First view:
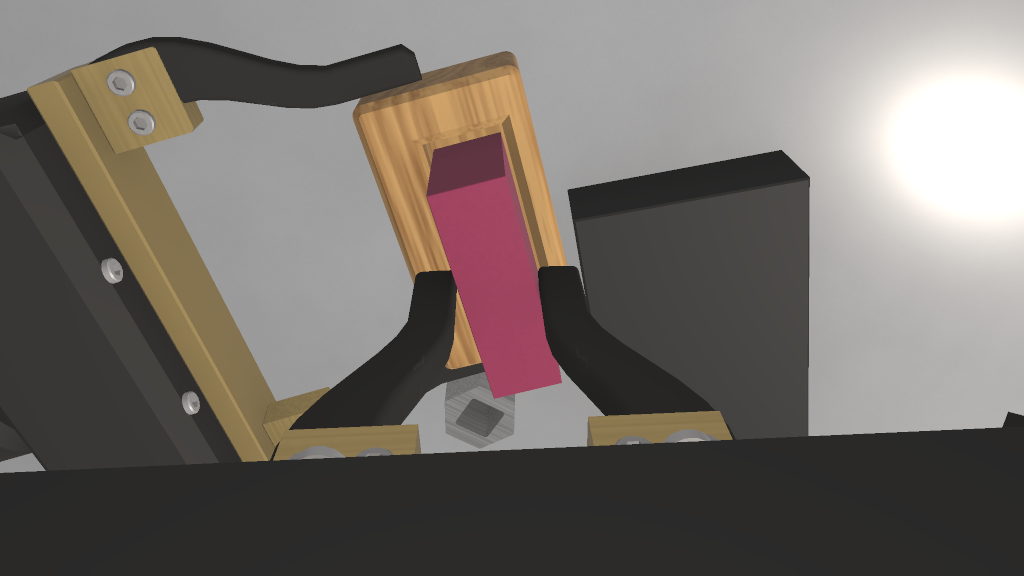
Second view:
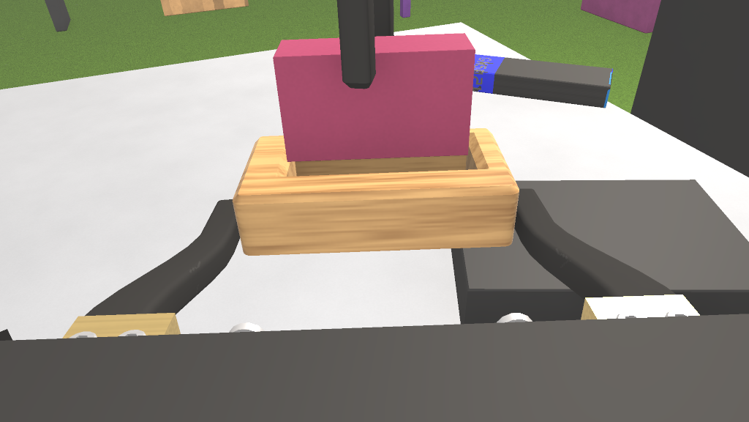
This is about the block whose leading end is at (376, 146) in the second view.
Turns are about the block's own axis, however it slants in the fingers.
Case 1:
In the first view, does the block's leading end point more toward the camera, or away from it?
Away
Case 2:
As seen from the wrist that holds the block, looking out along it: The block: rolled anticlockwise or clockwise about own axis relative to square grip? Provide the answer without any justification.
Anticlockwise
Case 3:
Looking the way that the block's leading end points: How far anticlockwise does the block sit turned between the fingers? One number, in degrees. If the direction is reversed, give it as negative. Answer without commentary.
13
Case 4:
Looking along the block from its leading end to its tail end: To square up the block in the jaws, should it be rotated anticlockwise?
Yes
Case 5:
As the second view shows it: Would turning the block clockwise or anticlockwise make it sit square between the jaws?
Clockwise
